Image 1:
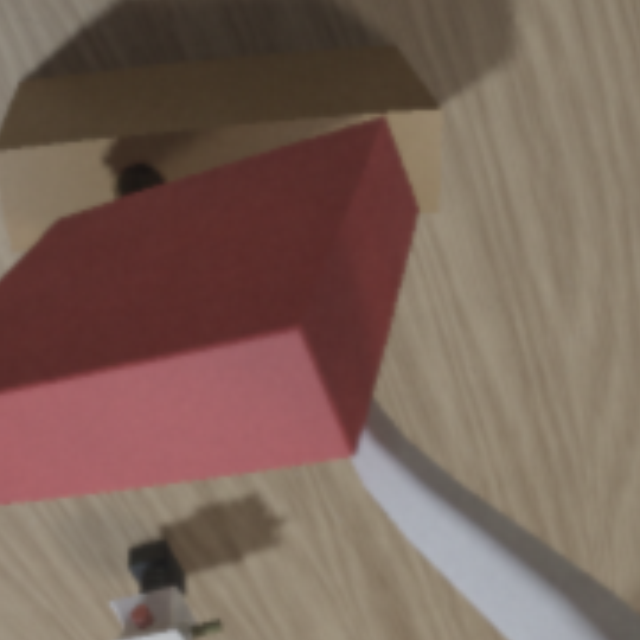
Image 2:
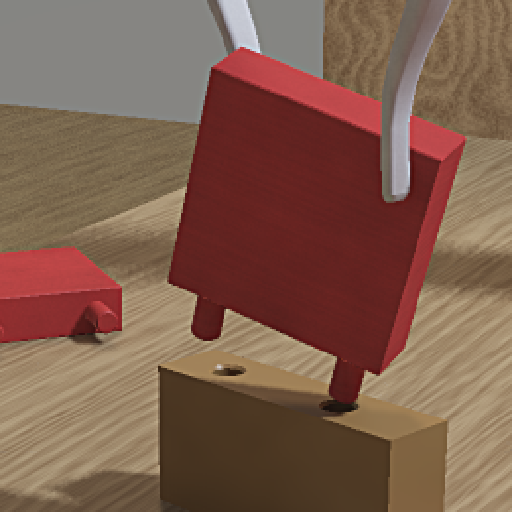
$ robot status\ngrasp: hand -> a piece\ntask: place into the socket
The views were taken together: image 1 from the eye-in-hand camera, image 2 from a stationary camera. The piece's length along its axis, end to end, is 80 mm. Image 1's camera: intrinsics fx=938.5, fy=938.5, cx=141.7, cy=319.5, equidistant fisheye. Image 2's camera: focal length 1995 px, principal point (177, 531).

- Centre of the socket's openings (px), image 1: (249, 176)
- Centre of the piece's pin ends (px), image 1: (251, 177)
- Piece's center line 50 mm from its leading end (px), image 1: (162, 312)
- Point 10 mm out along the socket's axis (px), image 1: (253, 199)
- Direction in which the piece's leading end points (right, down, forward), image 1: [0.35, -0.51, 0.78]
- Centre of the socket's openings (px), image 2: (281, 387)
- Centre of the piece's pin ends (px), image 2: (273, 364)
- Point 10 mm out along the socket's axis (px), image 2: (282, 352)
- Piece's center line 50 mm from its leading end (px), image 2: (312, 205)
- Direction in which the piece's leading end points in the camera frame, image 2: [-0.17, 0.77, 0.62]
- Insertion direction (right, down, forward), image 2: [0.01, 0.92, 0.38]
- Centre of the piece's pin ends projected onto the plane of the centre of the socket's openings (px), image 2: (272, 390)
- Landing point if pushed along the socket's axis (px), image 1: (248, 160)
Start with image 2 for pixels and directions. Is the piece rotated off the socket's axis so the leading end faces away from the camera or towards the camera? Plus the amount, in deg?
Away, 16°
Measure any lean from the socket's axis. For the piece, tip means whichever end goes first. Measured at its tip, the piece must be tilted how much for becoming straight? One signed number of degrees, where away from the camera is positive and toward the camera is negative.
-16°
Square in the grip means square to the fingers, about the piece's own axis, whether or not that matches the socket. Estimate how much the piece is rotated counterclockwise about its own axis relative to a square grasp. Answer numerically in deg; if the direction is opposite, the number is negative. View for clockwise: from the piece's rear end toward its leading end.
+27
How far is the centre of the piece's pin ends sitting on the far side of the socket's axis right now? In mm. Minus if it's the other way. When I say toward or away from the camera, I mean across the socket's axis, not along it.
-2.3
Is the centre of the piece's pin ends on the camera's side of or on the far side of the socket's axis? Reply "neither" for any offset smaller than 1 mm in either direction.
Camera's side
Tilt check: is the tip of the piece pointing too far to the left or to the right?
left
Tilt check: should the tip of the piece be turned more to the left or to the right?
right
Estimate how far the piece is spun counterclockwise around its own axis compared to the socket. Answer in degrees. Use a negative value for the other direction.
+20
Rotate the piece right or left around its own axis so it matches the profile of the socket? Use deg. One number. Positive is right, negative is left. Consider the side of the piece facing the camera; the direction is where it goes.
-20
